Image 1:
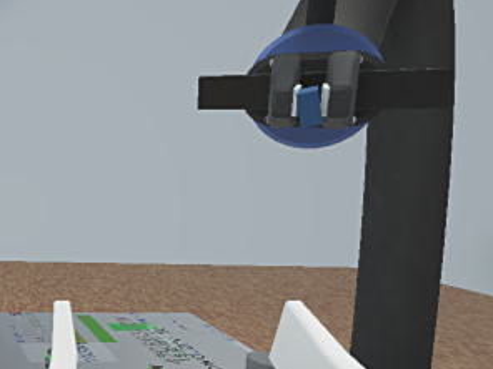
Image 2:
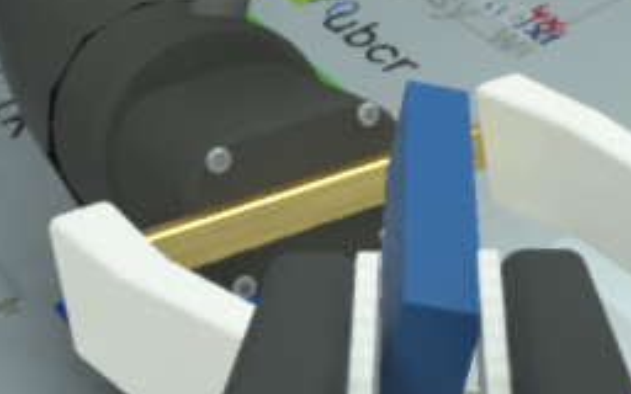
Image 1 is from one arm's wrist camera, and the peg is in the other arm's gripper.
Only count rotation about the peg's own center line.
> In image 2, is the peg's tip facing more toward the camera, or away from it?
away
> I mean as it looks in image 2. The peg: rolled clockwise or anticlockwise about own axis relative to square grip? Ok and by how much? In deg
13 degrees clockwise
